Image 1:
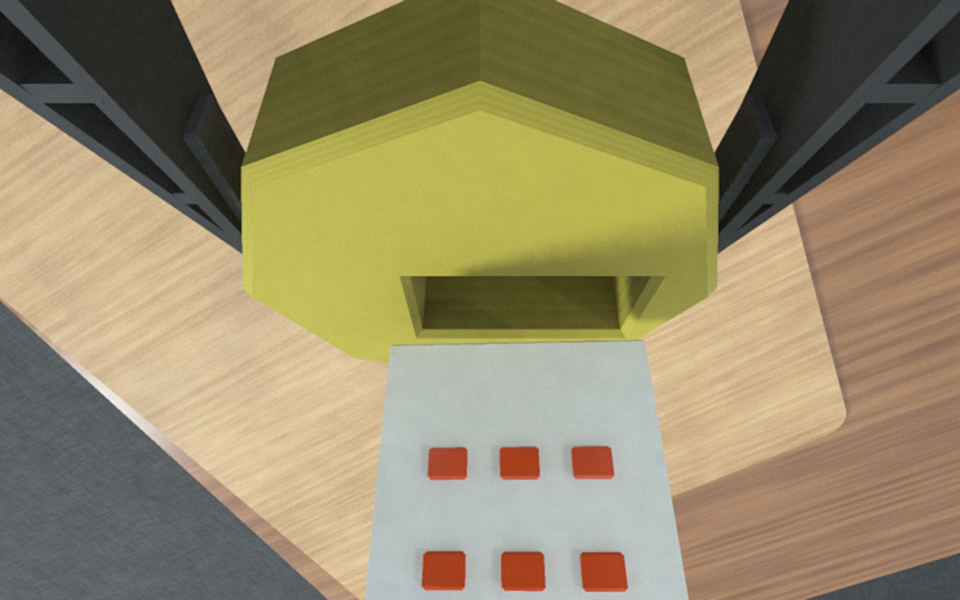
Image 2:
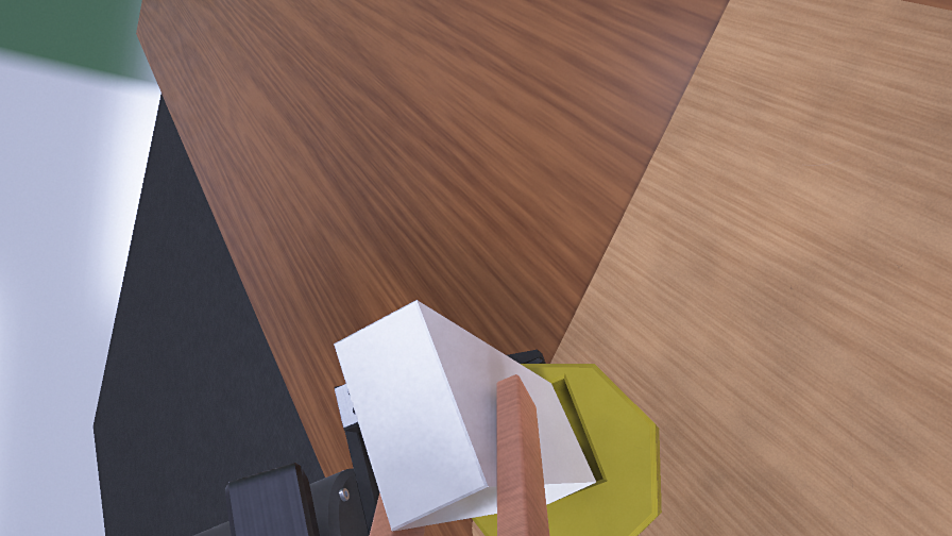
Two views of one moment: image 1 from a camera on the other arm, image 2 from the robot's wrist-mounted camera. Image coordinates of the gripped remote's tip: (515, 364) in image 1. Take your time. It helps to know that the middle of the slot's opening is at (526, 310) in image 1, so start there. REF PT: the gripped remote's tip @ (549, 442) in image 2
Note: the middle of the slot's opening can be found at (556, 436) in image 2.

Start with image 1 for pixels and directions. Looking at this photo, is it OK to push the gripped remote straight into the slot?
No. Twist the gripped remote 4 degrees clockwise, as seen from its back end. Move the gripped remote 2.2 mm to the right and 1.4 mm away from the viewer. Then push it straight in.

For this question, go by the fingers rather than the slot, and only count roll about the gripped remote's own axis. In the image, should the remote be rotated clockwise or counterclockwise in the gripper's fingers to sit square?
clockwise
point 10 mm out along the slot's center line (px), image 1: (529, 365)
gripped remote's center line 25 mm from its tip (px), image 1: (520, 537)
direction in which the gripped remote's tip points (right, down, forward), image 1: [0.01, -0.88, 0.48]
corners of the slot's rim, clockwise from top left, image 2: (513, 398), (563, 377), (602, 478), (549, 498)
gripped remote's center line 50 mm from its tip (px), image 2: (509, 433)
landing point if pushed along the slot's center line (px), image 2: (555, 444)
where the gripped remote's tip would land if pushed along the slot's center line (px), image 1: (513, 307)
